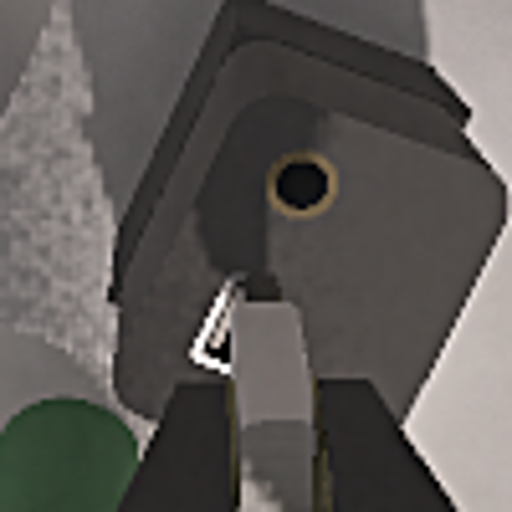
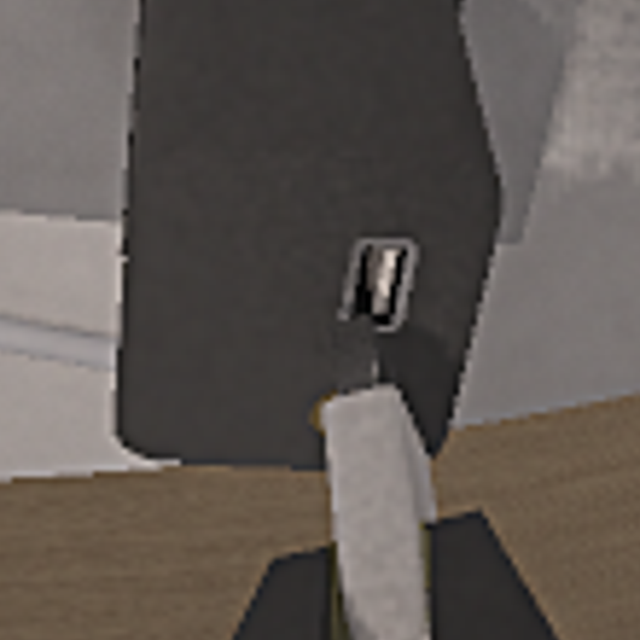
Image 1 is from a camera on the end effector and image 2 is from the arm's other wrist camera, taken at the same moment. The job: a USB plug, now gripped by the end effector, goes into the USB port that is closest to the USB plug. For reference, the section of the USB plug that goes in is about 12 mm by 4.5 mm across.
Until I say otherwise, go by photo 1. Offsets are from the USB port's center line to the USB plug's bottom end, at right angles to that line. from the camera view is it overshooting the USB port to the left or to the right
to the right
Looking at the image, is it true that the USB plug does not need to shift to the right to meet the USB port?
Yes
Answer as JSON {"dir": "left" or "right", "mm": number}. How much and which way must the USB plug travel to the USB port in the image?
{"dir": "left", "mm": 3.4}
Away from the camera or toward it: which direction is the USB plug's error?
Toward the camera.
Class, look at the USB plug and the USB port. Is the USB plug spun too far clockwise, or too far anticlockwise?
anticlockwise
